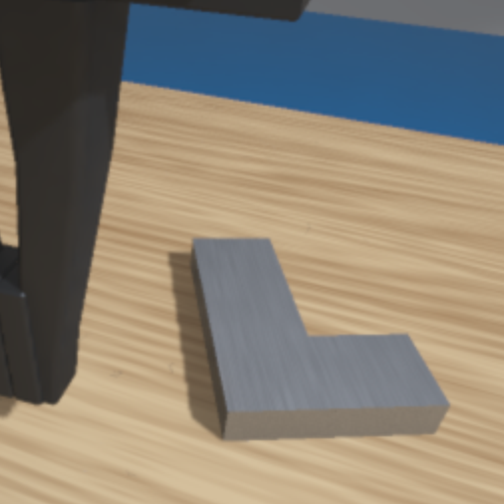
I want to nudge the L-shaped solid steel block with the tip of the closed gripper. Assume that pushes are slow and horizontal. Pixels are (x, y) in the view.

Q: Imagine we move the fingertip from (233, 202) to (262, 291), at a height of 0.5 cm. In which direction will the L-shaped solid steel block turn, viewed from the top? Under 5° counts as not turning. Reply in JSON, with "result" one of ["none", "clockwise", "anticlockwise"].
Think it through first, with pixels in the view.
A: In the view, it goes mostly down.
The center of mass is at (279, 338).
The push's line passes through the center of mass.
Pushing down, through the center of mass, slides it with almost no turn.
Answer: {"result": "none"}
